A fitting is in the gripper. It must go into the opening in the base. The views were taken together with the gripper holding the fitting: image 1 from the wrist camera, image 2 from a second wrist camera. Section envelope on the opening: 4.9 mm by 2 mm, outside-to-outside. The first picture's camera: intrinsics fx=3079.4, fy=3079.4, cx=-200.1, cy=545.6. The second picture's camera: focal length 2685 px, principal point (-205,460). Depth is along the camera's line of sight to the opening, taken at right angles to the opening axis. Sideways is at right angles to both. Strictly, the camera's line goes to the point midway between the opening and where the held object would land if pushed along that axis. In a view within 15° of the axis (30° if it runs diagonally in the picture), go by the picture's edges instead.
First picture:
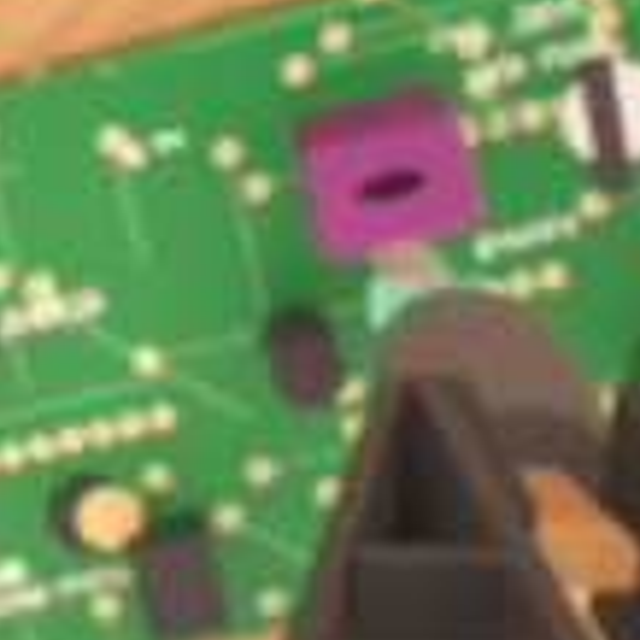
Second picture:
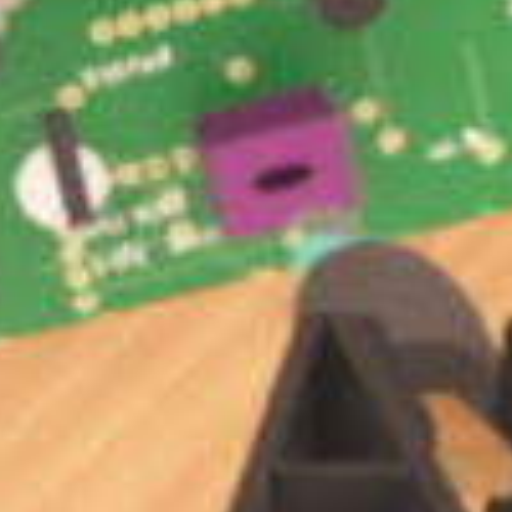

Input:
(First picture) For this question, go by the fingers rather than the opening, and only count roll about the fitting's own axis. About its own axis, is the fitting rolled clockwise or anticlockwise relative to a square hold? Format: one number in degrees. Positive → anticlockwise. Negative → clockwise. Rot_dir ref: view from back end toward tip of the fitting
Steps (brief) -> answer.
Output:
Across its tip, its midline runs from (368,254) to (438,255)
Square in the fingers, that would run from (368,254) to (438,255)
So it's rolled about 0°
Final answer: 0
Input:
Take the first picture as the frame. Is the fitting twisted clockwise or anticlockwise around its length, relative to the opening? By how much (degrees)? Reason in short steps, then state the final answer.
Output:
Across its tip, its midline runs from (368,254) to (438,255)
Matched to the opening, that would run from (369,263) to (437,245)
So it's rolled about 17° clockwise
Final answer: clockwise, 17°
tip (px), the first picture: (403,254)
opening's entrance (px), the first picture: (391,187)
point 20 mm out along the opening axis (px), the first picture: (441,276)
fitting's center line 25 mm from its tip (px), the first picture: (474,389)
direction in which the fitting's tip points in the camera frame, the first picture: [0.02, -0.39, 0.92]
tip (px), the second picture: (324,217)
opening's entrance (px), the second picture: (283,178)
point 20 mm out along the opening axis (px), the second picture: (323,258)
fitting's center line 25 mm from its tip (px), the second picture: (382,328)
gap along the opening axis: 12.8 mm
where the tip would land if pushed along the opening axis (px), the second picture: (298,168)
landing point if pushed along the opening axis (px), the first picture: (374,199)
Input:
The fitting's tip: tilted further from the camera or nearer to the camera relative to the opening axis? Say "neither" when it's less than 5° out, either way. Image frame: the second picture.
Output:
neither
